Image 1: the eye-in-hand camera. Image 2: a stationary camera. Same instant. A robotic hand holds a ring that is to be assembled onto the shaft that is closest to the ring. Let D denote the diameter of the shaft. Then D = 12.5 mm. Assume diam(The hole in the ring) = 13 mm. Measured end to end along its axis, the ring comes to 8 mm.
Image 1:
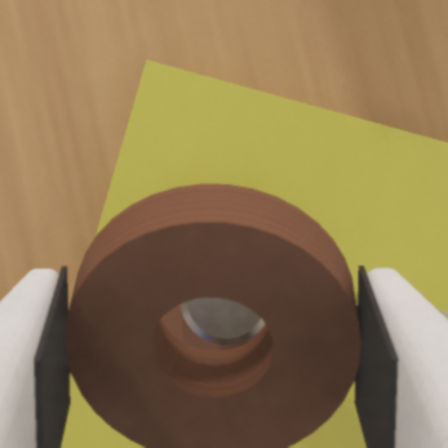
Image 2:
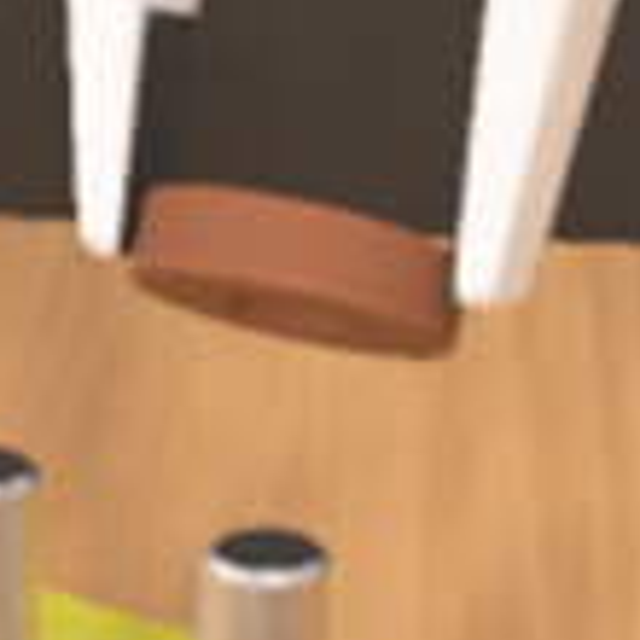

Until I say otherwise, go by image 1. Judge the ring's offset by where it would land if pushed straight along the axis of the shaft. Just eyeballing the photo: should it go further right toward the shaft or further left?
It should go further right.
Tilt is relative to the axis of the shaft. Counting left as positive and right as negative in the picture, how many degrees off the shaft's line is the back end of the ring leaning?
3°
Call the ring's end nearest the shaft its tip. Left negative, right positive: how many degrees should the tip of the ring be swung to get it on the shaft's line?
-3°
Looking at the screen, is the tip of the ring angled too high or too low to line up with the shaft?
Too high
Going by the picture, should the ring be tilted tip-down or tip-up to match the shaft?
tip-down
